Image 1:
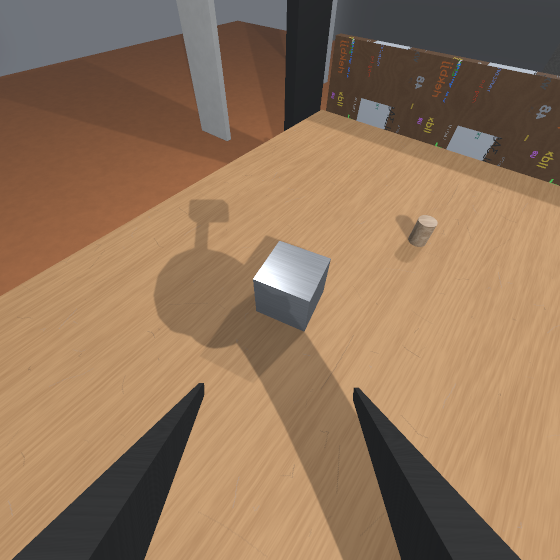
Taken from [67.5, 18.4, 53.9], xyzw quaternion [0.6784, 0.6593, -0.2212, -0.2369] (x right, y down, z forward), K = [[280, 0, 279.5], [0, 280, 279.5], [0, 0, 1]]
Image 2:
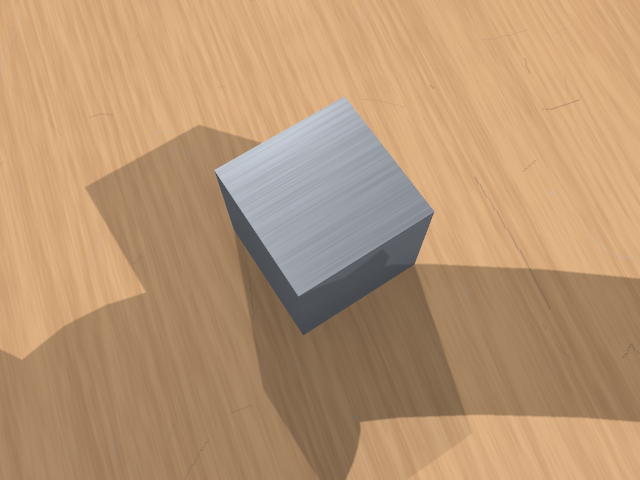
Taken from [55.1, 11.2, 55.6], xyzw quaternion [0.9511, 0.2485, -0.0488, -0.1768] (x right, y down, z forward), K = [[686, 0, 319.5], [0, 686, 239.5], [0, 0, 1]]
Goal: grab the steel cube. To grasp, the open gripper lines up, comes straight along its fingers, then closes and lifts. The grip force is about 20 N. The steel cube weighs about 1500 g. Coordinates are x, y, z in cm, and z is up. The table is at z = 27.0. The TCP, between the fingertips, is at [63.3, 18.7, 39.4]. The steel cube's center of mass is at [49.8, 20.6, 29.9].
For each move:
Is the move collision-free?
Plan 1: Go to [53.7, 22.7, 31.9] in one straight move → Yes.
